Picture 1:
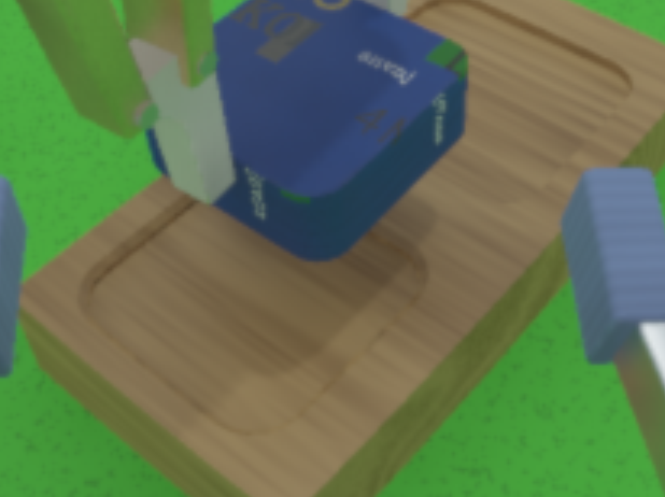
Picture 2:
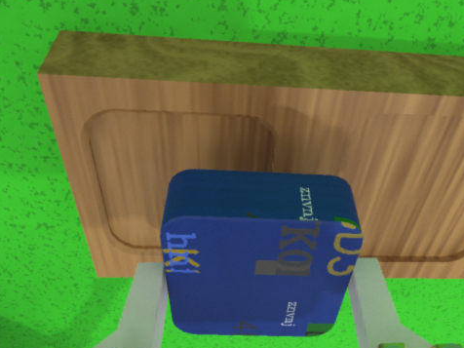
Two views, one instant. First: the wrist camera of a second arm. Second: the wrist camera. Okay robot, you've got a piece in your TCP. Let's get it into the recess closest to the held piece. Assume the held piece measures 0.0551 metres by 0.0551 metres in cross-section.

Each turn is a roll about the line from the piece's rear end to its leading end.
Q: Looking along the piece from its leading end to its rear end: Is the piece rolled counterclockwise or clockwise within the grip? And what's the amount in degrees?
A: counterclockwise, 4.5°
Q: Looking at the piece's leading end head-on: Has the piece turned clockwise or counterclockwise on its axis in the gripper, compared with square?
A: counterclockwise
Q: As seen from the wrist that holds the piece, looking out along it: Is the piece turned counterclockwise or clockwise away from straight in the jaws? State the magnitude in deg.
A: clockwise, 4.5°
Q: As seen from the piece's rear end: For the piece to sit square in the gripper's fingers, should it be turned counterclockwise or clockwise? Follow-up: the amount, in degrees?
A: counterclockwise, 4.5°
